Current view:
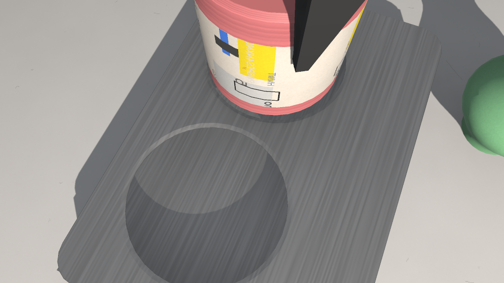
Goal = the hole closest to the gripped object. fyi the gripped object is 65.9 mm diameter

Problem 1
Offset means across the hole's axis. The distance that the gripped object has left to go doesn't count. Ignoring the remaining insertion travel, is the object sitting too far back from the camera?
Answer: No.
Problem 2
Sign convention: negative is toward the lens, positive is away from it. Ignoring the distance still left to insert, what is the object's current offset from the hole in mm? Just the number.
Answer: -4
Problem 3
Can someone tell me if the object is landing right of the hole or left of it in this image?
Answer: It's landing left of it.
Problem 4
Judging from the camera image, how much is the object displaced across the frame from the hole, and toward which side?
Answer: 1 mm toward the left
